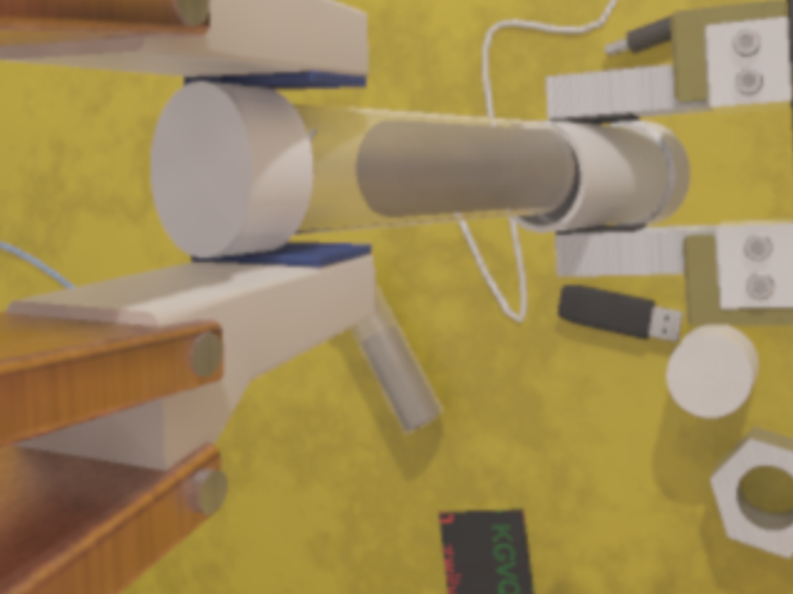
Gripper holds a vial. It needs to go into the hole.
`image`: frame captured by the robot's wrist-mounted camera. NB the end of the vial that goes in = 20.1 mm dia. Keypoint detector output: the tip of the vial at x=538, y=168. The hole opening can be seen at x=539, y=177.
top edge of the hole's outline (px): x=538, y=127
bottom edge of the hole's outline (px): x=540, y=226
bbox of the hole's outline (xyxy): [500, 127, 580, 226]
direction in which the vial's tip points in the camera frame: [0.59, -0.03, 0.81]

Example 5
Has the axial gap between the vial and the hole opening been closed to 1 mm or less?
yes
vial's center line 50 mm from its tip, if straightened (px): x=365, y=171
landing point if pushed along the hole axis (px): x=540, y=168

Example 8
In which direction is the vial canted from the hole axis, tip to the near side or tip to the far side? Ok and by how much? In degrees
far side, 1°

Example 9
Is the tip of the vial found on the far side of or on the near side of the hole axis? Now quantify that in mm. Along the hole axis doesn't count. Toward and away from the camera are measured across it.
near side, 0.3 mm
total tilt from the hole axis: 1°
